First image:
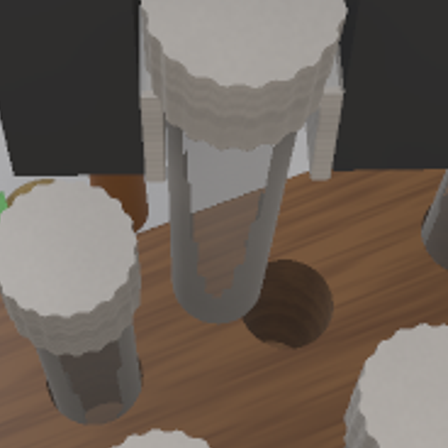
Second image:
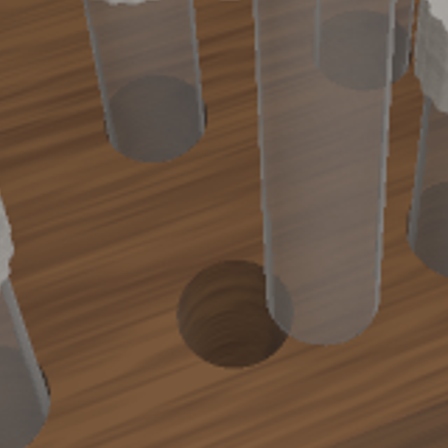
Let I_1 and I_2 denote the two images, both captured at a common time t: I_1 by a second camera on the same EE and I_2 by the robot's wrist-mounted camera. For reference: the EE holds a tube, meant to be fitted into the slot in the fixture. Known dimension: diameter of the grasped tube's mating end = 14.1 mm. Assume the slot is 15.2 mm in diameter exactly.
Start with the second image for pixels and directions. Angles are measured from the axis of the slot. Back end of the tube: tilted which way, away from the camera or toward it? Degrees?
Away from the camera, 6°

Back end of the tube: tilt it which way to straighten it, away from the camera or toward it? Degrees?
Toward the camera, 6°

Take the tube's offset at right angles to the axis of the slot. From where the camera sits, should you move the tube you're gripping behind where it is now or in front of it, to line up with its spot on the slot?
Behind

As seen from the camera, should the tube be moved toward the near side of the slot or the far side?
far

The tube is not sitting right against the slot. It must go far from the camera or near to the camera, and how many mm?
Far from the camera, by 1.6 mm.

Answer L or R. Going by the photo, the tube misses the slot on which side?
R
